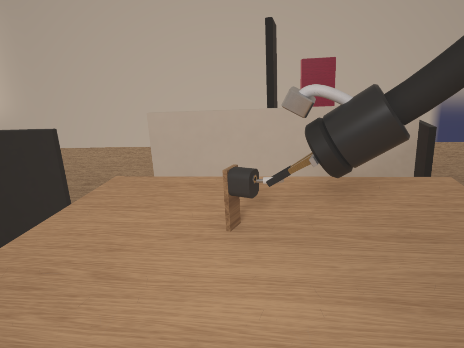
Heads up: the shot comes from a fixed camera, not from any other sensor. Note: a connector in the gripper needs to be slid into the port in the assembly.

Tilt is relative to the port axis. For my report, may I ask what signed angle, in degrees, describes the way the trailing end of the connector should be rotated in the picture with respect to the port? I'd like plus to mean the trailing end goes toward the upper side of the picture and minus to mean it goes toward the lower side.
-9°
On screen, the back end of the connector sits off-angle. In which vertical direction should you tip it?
Down
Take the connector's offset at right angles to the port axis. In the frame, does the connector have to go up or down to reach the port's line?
It has to go up in the frame.
